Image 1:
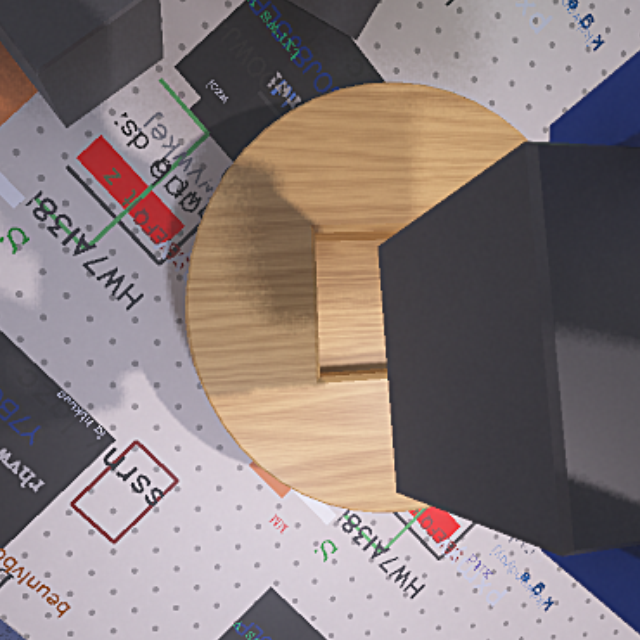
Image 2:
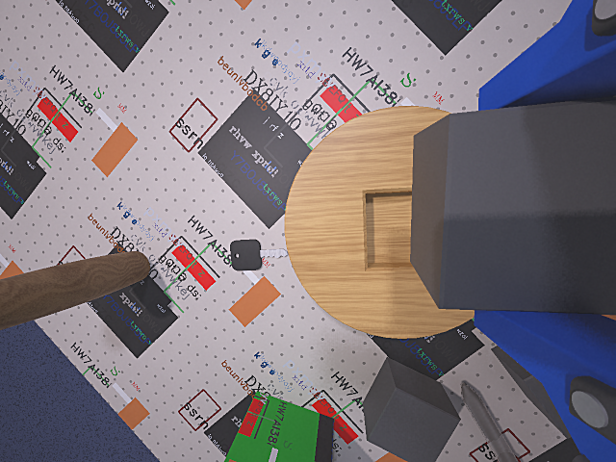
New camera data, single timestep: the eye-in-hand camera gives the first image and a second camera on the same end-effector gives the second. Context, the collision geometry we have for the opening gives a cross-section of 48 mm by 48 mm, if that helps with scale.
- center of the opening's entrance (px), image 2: [406, 229]
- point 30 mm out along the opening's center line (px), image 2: [421, 235]
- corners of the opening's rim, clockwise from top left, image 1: [316, 231], [453, 228], [453, 368], [321, 377]
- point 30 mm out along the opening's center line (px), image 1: [437, 293]

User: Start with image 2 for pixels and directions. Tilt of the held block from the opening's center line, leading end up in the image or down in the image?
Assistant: up

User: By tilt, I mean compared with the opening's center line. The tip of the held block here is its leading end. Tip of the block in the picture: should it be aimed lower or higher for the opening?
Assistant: lower

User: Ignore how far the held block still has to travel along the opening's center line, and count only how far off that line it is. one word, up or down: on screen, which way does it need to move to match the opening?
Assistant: down

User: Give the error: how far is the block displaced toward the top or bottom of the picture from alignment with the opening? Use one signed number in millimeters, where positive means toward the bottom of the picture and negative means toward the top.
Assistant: -18.0 mm

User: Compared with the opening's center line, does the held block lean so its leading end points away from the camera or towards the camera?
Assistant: away

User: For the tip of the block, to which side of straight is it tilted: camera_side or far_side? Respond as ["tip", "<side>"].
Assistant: ["tip", "far_side"]
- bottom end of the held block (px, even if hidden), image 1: [492, 362]
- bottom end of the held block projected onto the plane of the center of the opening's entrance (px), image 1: [362, 352]
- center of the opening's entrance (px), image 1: [387, 302]

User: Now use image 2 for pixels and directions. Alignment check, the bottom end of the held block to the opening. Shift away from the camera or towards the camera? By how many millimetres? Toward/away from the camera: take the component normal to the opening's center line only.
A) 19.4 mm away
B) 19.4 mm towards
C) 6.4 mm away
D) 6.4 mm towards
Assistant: D

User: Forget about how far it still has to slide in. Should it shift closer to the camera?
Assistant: Yes
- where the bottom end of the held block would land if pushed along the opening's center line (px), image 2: [422, 202]
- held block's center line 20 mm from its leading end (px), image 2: [515, 206]
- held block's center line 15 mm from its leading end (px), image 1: [559, 354]
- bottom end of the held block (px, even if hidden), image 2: [480, 198]

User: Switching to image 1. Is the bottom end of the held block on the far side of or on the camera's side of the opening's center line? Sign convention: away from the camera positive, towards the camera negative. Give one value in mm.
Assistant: -9.7

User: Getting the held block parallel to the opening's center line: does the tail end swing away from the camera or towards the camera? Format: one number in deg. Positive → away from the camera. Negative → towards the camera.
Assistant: -3.2

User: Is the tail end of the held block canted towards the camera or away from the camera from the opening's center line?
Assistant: away

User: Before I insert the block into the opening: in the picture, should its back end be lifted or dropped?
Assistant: Dropped

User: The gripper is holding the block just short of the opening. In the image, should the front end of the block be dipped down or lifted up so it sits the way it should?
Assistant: up
